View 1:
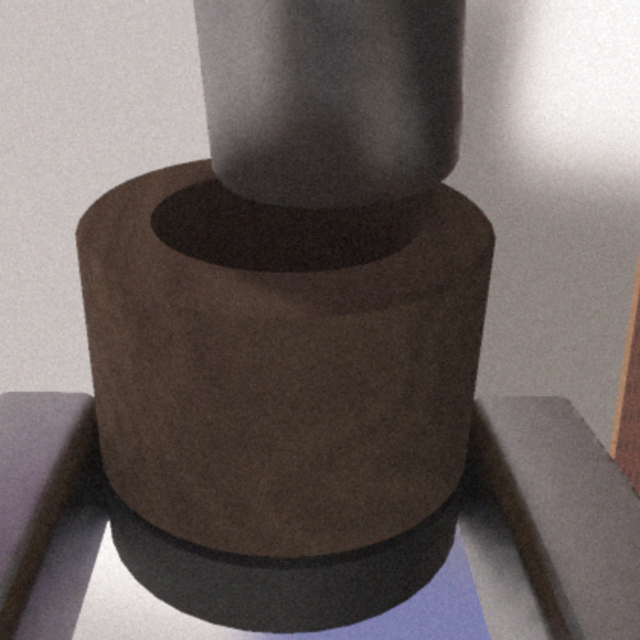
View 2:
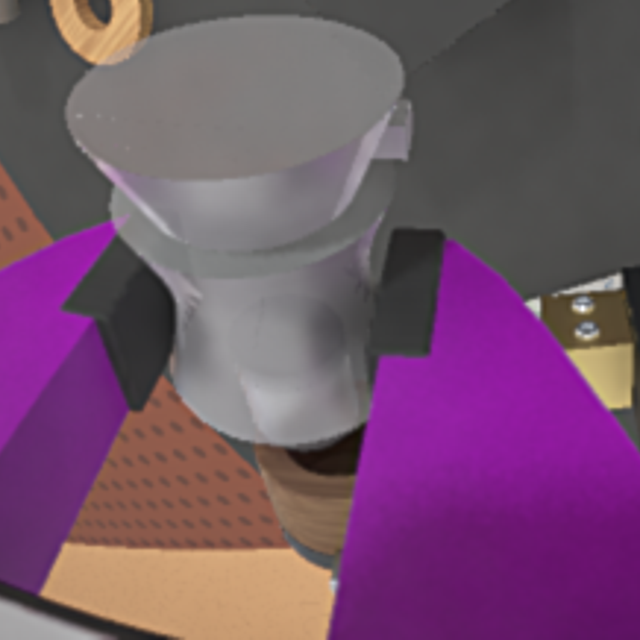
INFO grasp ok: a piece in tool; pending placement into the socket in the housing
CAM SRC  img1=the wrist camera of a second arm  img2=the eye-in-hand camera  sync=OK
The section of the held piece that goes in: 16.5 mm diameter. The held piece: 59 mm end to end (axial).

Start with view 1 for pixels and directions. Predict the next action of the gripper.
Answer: Tilt the piece's tail end 4° to the right, pivoting on its tip. Move the piece 3.1 mm to the left and 5.4 mm nearer to the camera. Then guide it straight in.
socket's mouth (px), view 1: (286,215)
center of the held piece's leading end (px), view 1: (335,165)
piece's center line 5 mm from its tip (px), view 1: (332,89)
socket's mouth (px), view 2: (337,435)
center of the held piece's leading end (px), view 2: (306,410)
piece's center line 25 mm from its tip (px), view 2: (277,301)
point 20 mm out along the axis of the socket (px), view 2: (319,345)
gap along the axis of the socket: 1.5 mm
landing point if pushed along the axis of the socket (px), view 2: (307,416)
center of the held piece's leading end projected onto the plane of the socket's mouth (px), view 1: (335,187)
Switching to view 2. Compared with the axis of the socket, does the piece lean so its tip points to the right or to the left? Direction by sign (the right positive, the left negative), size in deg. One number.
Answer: 2
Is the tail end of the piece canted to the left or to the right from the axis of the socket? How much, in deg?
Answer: 2° left
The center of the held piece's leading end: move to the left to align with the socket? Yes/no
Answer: no
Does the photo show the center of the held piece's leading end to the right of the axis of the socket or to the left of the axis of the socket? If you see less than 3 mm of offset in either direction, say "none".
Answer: left
